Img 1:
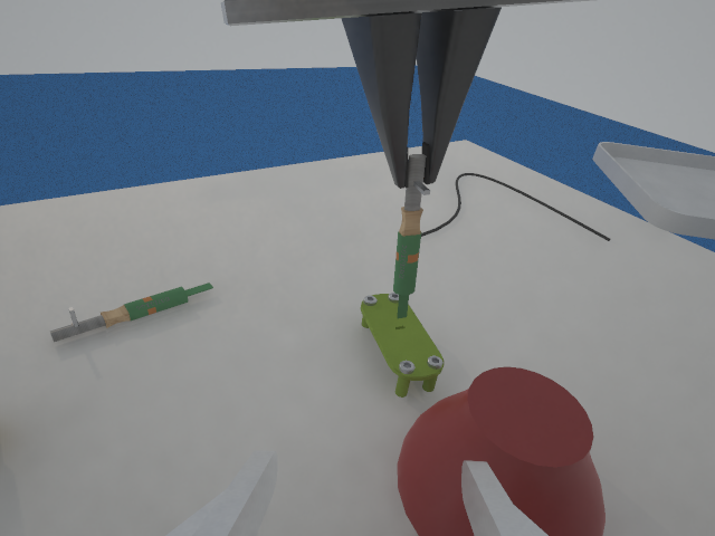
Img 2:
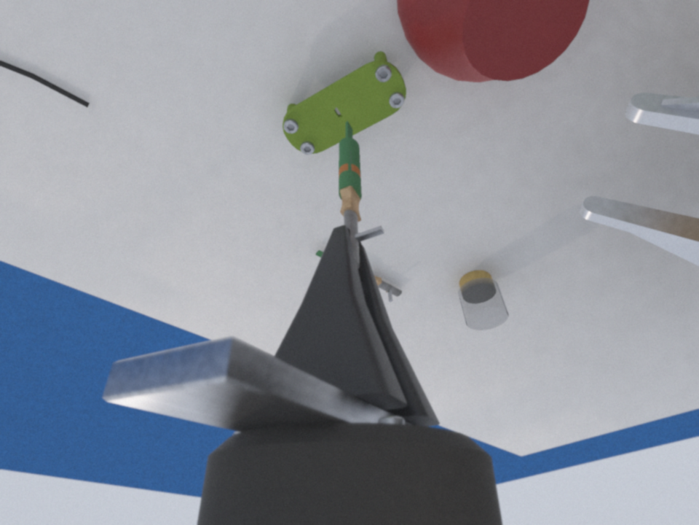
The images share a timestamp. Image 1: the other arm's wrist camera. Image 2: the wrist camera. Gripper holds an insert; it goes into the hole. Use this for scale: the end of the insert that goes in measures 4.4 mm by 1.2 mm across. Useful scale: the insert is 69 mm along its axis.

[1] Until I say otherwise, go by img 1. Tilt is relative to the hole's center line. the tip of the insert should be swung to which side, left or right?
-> left
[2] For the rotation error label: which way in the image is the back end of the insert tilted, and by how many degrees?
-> Left, 4°
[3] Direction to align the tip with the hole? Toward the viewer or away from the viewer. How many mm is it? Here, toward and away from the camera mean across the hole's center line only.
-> 4.1 mm away
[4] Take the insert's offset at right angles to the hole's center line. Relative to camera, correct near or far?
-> Far
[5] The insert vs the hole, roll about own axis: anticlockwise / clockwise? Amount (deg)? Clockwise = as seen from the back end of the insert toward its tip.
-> 2° clockwise
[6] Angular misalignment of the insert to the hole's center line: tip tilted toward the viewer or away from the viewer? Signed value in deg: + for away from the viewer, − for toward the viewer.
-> -1
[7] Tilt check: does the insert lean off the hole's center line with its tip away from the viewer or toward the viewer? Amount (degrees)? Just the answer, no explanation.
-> 1° toward
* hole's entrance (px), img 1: (400, 327)
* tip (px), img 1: (401, 317)
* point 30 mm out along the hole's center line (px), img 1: (411, 270)
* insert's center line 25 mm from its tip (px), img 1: (406, 265)
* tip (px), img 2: (348, 125)
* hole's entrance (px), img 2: (337, 112)
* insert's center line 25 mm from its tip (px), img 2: (349, 166)
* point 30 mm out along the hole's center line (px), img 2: (339, 155)
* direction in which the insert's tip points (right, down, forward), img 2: [-0.02, -0.80, 0.60]
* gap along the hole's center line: 9.0 mm
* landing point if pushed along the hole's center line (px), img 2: (347, 113)
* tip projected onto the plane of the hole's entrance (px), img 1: (398, 333)
